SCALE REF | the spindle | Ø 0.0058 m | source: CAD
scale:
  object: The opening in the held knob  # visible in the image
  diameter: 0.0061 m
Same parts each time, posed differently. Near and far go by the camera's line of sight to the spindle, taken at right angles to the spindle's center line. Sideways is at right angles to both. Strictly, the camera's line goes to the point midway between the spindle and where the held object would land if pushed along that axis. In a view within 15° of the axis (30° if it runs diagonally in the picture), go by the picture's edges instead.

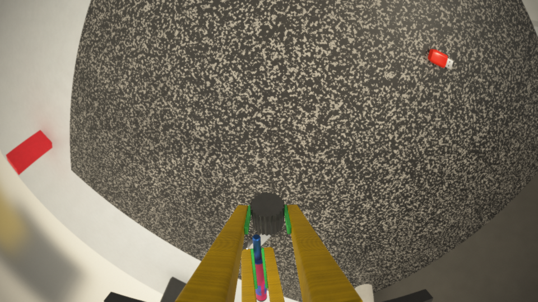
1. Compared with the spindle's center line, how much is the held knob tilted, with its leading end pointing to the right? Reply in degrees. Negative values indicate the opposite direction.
+2
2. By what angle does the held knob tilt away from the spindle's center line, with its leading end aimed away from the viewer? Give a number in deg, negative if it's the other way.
+1
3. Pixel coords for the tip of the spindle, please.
(256, 237)
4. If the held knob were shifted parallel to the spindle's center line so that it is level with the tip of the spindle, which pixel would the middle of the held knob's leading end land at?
(268, 232)
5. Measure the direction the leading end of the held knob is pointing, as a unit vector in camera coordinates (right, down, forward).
[0.03, 0.82, 0.57]

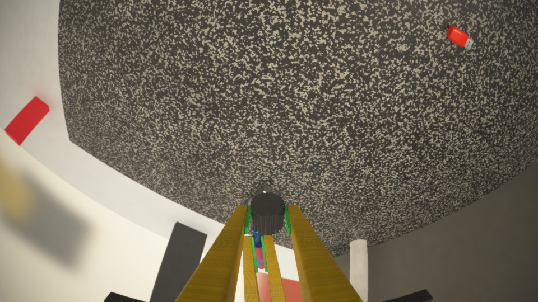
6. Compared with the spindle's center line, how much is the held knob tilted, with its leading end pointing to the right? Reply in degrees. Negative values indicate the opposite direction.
-2
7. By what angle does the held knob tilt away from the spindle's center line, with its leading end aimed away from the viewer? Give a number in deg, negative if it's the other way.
-16
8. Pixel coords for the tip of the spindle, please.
(256, 228)
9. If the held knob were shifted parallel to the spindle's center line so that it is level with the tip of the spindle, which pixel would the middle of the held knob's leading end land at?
(267, 229)
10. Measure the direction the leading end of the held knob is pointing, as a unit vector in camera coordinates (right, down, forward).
[0.00, 0.84, 0.55]

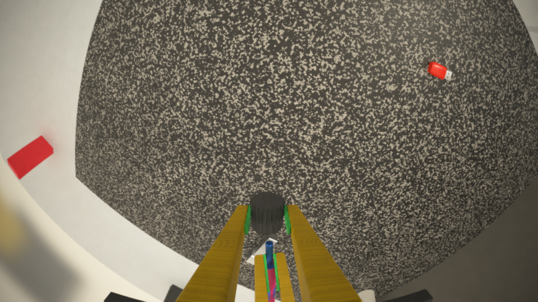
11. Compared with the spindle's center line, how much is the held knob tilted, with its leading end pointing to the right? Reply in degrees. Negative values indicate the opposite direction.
-2
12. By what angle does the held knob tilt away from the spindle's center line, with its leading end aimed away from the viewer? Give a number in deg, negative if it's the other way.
-12
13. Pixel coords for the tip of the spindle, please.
(269, 243)
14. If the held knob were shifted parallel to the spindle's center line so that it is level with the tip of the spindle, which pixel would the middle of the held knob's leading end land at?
(267, 244)
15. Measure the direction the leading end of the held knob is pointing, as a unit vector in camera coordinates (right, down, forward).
[-0.03, 0.94, 0.33]

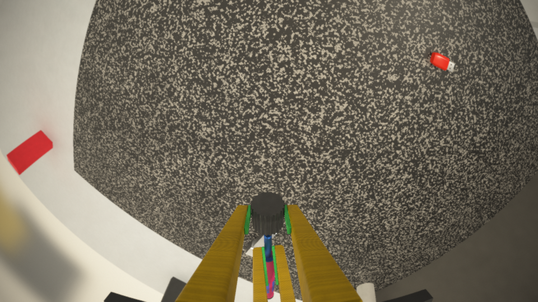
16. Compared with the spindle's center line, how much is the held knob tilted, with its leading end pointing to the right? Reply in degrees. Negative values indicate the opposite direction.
0
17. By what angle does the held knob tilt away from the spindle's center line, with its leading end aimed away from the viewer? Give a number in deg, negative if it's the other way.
0
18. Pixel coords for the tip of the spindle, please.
(267, 235)
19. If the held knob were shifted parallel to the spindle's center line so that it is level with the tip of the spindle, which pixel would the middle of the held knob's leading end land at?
(267, 235)
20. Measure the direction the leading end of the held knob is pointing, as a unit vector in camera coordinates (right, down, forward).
[0.00, 0.84, 0.55]

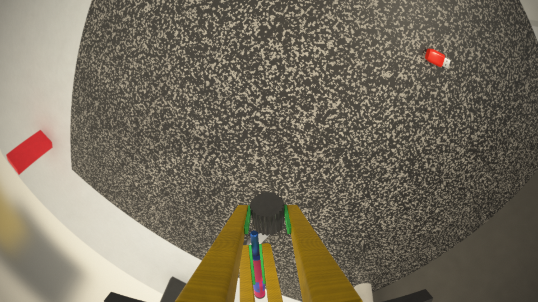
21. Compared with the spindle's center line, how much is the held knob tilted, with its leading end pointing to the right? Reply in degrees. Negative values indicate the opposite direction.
+3
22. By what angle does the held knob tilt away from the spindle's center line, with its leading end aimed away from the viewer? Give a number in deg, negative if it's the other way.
+1
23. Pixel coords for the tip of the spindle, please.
(254, 232)
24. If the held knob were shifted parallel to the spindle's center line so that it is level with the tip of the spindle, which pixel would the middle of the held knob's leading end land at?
(268, 232)
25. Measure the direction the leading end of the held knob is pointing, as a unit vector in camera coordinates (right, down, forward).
[0.05, 0.83, 0.56]

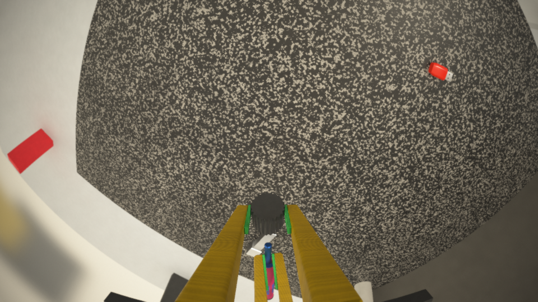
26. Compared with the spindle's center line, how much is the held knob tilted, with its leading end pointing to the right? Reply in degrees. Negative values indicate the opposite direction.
0
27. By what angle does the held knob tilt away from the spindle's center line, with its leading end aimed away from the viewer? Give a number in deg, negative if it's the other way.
+6
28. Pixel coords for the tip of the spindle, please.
(268, 244)
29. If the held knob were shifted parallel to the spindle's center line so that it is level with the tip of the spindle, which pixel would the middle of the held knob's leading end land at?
(268, 244)
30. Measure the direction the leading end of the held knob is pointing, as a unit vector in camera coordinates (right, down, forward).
[0.00, 0.76, 0.65]

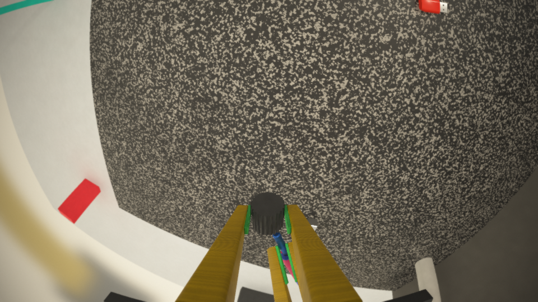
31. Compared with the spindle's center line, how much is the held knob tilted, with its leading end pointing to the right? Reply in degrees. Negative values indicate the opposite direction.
-17
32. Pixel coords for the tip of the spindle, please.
(275, 233)
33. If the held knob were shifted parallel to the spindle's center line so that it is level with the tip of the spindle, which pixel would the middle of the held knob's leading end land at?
(274, 234)
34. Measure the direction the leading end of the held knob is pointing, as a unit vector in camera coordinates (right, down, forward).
[0.00, 0.84, 0.55]

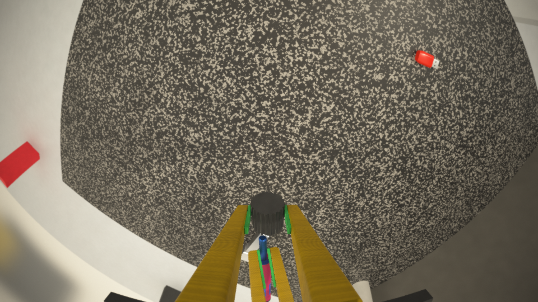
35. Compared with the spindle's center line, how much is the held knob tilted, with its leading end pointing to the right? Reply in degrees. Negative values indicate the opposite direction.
0
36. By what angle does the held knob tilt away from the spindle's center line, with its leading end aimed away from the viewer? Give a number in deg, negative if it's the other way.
-3
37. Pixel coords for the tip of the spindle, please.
(262, 237)
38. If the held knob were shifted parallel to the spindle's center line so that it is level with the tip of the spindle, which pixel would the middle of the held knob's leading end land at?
(267, 237)
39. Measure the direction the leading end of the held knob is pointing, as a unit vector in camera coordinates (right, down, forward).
[0.00, 0.87, 0.49]
